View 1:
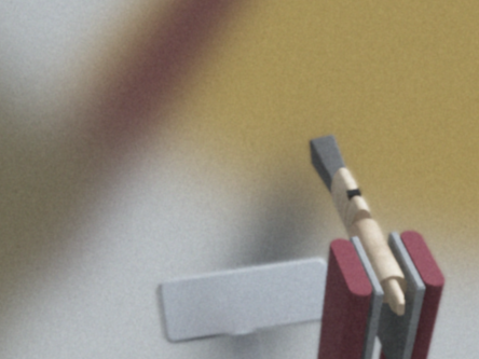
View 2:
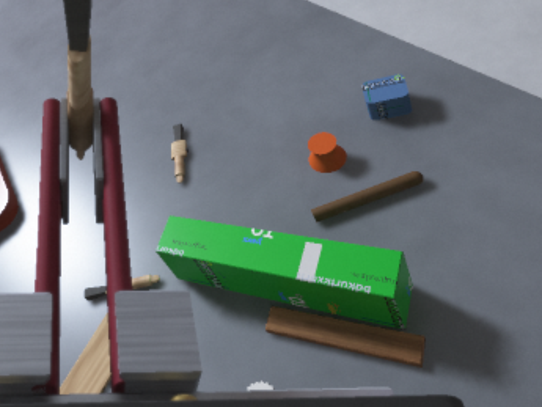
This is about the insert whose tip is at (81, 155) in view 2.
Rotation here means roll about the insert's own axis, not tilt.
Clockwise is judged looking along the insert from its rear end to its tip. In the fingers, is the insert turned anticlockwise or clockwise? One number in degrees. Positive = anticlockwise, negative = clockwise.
-9

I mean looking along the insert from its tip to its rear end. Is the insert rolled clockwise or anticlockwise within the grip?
anticlockwise

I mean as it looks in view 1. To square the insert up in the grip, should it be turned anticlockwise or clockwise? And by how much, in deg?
9° clockwise

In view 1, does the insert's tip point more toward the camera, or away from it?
toward
